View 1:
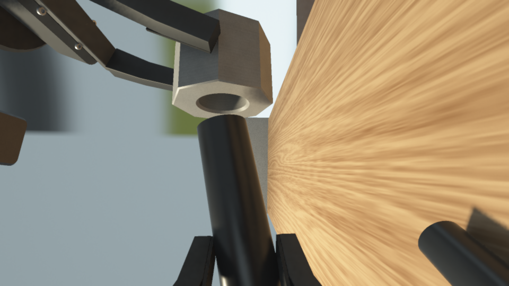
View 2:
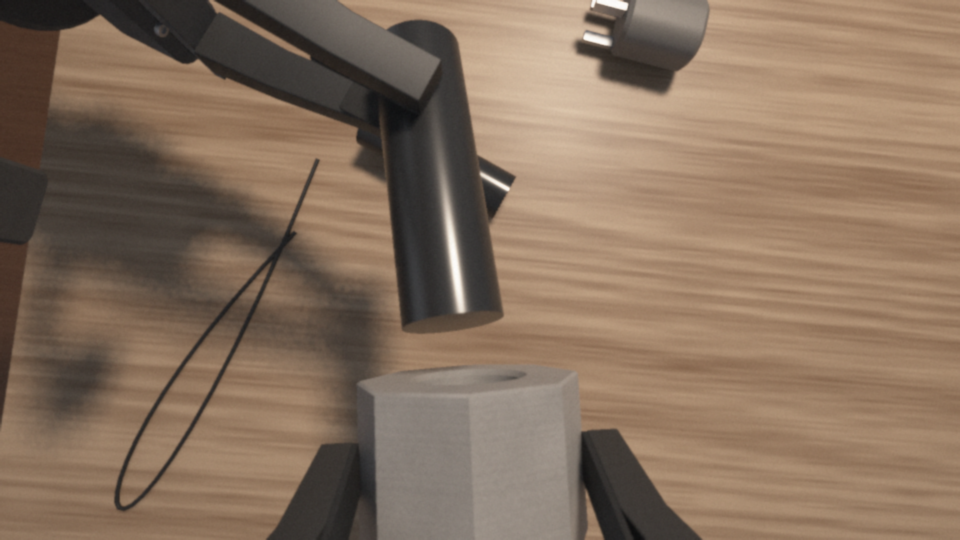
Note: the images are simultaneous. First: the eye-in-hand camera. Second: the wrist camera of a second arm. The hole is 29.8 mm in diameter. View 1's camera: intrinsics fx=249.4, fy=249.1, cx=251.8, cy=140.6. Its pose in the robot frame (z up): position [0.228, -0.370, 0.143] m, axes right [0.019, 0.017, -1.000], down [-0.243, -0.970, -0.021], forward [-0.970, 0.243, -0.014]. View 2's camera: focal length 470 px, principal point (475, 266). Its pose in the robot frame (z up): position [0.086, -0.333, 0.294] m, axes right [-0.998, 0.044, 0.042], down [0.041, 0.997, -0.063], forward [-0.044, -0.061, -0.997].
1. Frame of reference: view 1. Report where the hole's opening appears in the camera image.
(222, 104)
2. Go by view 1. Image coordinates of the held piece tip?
(221, 125)
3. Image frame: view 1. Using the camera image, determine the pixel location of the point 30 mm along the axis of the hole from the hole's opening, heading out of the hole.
(222, 151)
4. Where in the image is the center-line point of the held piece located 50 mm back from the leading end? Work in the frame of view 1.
(237, 211)
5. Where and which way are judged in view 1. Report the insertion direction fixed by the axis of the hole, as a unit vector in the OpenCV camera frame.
[-0.02, -0.97, 0.24]
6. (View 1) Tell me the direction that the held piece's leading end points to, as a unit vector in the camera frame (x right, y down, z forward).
[-0.21, -0.92, 0.33]
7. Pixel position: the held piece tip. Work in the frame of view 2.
(453, 323)
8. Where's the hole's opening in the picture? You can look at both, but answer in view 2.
(468, 376)
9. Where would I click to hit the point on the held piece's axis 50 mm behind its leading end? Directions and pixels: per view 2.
(432, 167)
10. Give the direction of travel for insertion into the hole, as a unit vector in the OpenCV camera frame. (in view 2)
[0.05, 0.99, -0.10]
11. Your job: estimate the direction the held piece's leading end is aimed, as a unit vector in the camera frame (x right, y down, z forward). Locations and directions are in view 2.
[0.15, 0.95, -0.28]
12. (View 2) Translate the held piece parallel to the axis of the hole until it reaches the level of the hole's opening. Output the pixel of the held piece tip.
(455, 376)
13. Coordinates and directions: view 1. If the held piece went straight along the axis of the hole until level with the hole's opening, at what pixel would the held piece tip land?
(222, 102)
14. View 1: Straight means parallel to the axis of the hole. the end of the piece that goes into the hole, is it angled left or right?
left
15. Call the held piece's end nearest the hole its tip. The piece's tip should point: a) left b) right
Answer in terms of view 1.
b
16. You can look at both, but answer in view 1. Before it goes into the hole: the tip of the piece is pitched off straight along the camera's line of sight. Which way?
Away from the lens
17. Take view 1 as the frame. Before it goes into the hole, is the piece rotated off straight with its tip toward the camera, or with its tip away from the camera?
It's rotated with its tip away from the camera.
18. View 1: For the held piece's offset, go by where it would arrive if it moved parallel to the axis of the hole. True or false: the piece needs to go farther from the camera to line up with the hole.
True
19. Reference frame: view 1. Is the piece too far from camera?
No
